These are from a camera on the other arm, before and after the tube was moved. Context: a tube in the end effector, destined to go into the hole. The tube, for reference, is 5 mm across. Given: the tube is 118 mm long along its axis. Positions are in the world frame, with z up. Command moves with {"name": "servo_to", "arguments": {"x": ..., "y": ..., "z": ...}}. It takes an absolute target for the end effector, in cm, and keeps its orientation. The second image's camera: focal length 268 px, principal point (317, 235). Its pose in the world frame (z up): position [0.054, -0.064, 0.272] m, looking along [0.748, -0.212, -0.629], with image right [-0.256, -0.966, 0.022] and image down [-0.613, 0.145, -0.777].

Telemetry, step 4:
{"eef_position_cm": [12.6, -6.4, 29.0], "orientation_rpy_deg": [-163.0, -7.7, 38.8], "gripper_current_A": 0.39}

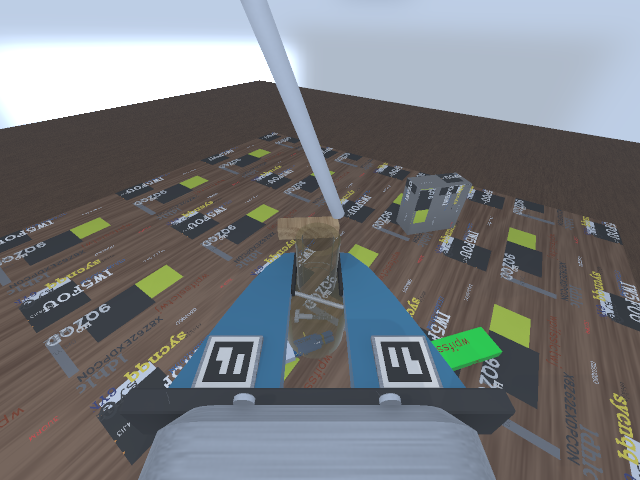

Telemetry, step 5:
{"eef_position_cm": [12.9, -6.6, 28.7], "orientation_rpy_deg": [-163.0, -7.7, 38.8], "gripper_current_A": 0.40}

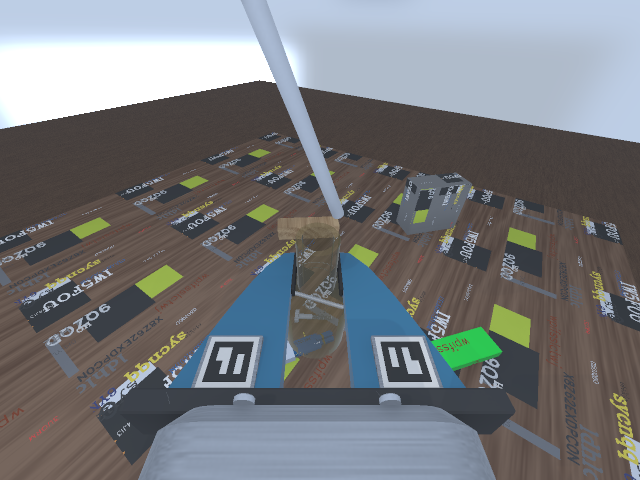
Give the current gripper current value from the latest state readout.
0.40 A
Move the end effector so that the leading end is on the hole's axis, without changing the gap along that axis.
{"name": "servo_to", "arguments": {"x": 12.0, "y": -5.5, "z": 28.5}}
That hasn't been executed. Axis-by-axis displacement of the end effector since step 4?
[0.3, -0.2, -0.3]
